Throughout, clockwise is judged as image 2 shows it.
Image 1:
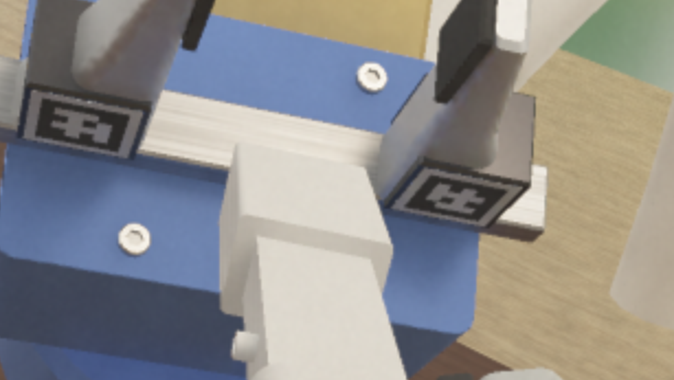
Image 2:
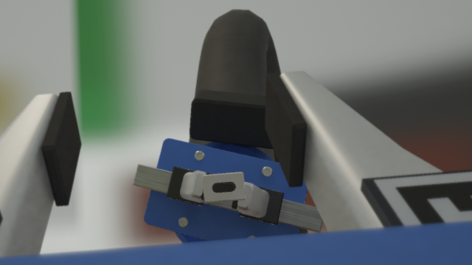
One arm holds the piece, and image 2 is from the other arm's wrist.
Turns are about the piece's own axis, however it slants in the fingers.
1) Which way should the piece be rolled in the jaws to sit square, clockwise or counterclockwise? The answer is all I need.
clockwise
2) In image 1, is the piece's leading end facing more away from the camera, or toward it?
away
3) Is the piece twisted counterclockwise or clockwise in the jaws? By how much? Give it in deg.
counterclockwise, 18.5°
